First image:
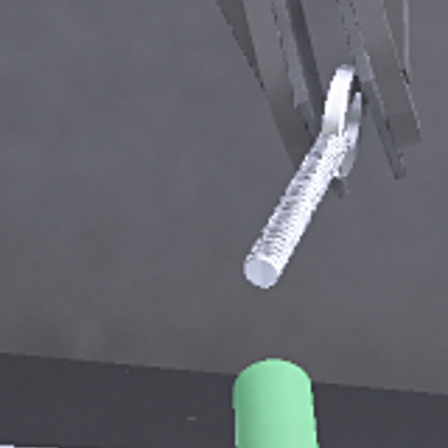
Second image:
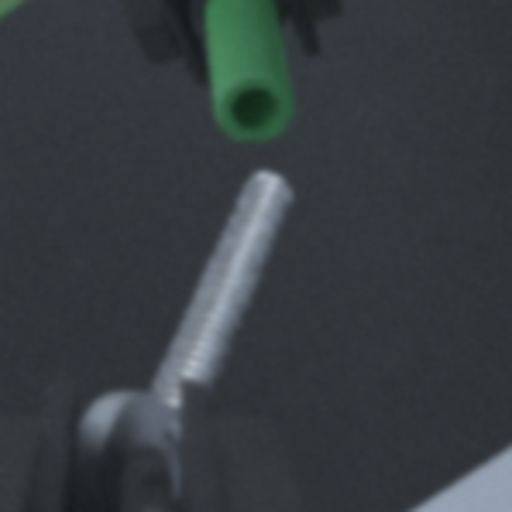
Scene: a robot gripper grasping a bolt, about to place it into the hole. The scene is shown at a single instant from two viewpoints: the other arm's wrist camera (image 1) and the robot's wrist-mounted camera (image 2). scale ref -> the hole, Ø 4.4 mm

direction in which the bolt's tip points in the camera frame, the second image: [0.31, -0.56, 0.77]
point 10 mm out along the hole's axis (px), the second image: [263, 162]
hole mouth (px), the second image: [255, 109]
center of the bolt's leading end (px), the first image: [260, 272]
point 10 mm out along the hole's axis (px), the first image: [267, 321]
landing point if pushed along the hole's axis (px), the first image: [268, 377]
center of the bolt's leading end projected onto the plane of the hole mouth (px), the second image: [255, 97]
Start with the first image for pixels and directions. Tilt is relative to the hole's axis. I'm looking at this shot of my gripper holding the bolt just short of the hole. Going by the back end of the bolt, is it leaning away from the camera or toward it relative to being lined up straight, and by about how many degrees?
Away from the camera, 2°
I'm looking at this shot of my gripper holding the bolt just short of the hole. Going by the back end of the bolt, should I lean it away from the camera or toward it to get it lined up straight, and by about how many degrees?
Toward the camera, 2°
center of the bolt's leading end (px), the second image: [270, 191]
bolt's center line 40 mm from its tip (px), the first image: [355, 102]
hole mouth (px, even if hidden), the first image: [272, 386]
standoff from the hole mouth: 17 mm
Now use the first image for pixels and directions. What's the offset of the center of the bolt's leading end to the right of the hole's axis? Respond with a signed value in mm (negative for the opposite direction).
0
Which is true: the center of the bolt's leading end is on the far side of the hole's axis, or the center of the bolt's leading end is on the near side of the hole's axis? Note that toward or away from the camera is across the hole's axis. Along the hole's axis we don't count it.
near side
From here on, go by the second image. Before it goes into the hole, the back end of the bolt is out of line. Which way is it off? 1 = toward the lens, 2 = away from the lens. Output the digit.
2
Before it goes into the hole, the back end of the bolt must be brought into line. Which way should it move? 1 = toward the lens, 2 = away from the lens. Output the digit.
1
